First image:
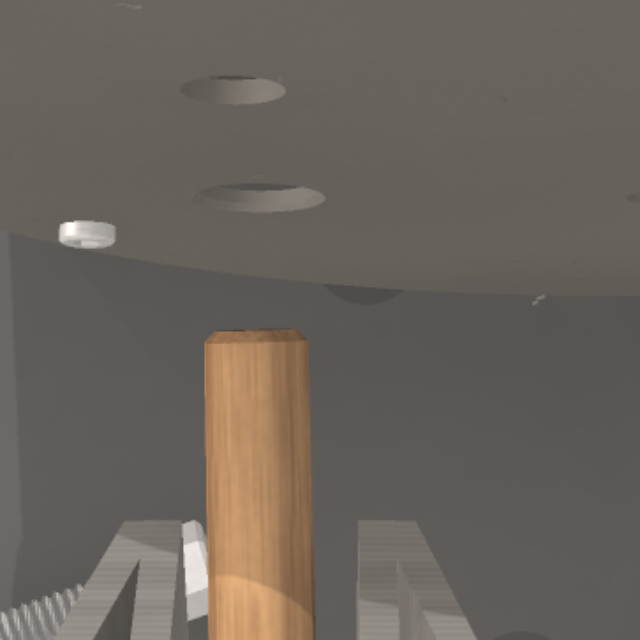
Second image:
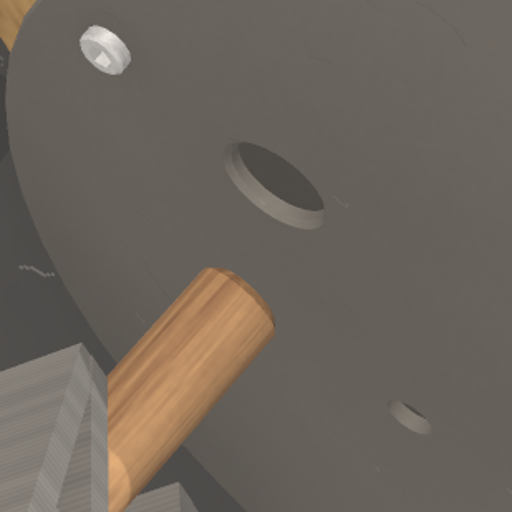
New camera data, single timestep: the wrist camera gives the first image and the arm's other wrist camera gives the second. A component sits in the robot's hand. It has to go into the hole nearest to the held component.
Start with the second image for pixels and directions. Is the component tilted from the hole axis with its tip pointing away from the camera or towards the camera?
Towards
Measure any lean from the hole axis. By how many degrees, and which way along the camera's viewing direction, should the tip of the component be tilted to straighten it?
7.8° away from the camera
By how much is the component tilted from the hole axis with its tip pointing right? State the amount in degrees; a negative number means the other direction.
+5.2
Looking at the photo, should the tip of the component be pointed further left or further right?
It should be pointed further left.
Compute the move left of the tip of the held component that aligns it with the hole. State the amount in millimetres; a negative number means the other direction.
+3.4
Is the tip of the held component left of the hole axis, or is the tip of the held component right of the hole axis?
Right
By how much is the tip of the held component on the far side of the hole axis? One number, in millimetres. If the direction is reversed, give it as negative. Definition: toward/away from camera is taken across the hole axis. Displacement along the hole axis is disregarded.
-3.3
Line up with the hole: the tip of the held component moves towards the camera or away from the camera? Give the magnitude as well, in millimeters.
Away, 3.3 mm
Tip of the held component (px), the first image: (255, 330)
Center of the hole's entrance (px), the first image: (258, 198)
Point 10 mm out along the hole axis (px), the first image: (256, 326)
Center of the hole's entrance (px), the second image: (273, 185)
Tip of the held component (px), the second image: (245, 294)
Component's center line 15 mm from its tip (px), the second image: (121, 435)
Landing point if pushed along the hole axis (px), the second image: (315, 196)
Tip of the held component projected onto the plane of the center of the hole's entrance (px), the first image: (258, 184)
